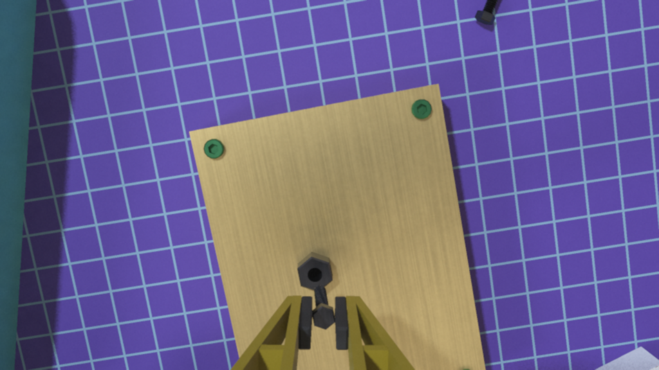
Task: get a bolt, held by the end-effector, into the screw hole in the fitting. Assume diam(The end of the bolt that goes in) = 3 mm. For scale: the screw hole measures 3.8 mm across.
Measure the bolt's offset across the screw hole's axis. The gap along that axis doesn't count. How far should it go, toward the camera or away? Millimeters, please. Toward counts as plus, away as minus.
+1 mm
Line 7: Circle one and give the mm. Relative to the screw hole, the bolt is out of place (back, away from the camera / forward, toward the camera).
Back, away from the camera, 1 mm
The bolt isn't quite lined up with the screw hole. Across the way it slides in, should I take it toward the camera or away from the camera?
toward
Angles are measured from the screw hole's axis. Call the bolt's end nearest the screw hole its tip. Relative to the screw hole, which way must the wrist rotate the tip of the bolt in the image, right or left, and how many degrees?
Right, 3 degrees
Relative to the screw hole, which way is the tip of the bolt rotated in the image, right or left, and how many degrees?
Left, 3 degrees
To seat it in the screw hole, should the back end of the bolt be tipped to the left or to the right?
left
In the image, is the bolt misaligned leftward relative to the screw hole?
No
